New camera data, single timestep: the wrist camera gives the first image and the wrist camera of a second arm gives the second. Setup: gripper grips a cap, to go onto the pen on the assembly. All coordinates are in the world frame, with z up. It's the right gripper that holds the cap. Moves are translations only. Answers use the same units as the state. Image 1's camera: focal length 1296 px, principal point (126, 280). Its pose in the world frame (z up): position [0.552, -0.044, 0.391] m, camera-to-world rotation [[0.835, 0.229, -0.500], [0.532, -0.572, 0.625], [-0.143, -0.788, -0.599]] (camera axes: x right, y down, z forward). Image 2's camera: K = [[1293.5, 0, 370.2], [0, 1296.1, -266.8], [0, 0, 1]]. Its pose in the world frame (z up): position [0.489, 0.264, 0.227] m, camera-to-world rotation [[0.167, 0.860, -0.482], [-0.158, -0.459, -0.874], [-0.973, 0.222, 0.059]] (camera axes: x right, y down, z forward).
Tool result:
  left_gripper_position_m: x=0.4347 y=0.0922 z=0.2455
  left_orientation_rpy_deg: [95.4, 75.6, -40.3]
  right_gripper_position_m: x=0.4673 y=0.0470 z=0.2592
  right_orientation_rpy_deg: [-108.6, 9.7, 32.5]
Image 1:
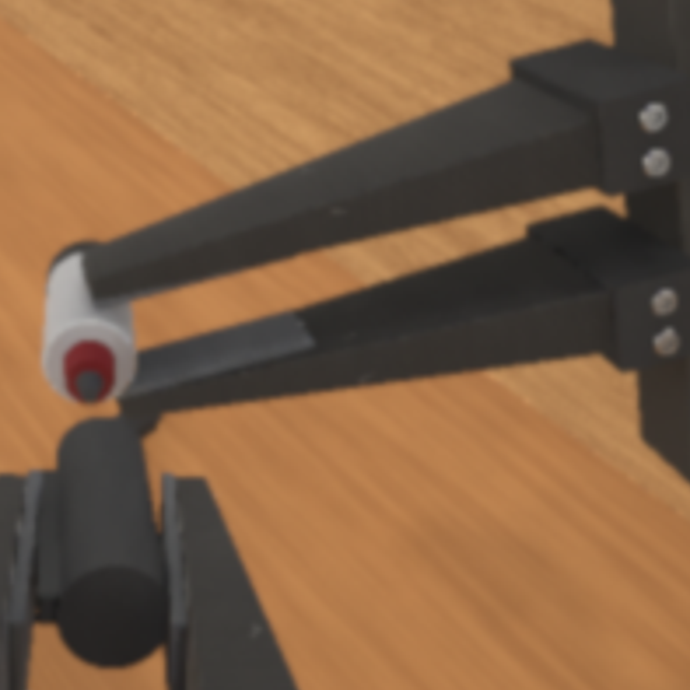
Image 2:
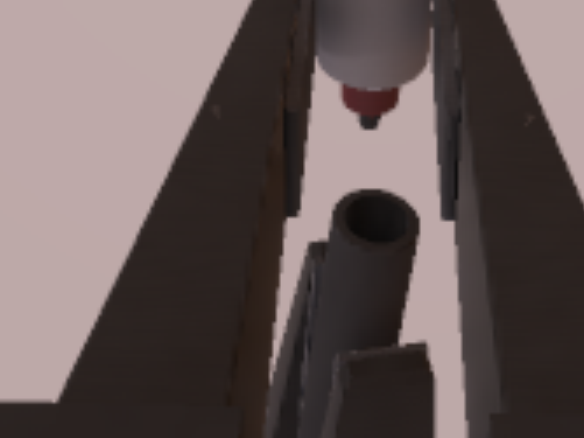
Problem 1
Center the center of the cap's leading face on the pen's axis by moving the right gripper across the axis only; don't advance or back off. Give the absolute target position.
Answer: x=0.4661 y=0.0466 z=0.2608
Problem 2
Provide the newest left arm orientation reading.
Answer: [95.4, 75.6, -40.3]
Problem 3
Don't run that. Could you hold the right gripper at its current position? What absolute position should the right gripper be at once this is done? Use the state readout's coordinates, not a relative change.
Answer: x=0.4673 y=0.0470 z=0.2592
